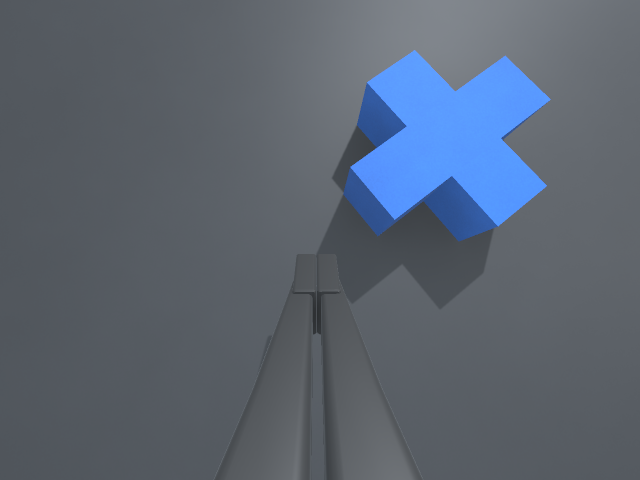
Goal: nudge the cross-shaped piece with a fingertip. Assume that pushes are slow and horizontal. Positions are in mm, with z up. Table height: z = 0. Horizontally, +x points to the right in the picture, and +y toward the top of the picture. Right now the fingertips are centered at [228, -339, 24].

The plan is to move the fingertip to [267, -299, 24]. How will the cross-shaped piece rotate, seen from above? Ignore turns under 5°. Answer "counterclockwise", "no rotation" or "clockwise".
no rotation

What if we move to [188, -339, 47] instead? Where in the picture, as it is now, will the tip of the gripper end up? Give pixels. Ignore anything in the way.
[185, 268]

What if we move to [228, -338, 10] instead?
[316, 276]
